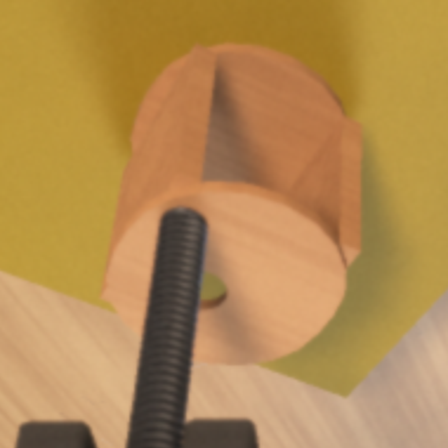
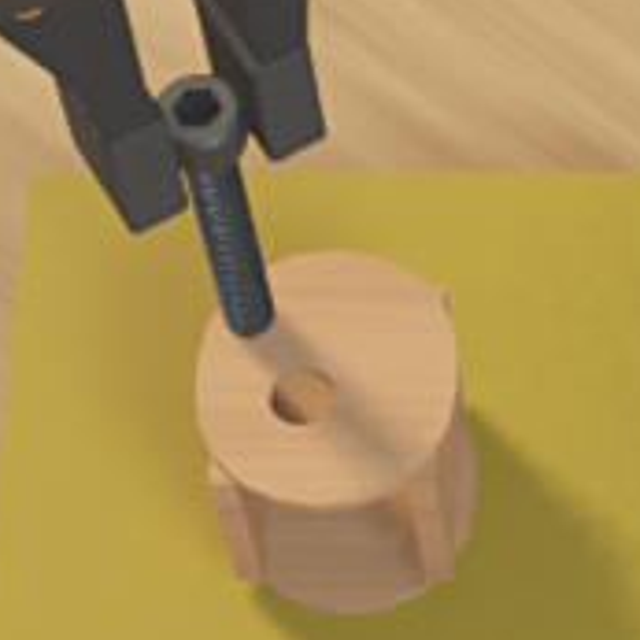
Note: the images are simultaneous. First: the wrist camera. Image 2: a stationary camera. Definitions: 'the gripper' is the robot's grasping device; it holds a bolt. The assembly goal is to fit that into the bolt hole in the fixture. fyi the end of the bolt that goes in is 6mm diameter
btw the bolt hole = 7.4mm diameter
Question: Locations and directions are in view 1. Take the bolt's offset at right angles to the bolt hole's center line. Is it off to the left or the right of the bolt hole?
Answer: left

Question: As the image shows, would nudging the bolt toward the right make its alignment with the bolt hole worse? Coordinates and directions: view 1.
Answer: No

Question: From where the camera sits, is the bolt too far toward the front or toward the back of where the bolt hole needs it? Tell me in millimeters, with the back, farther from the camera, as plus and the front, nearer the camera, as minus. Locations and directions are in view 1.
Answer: -11.5 mm
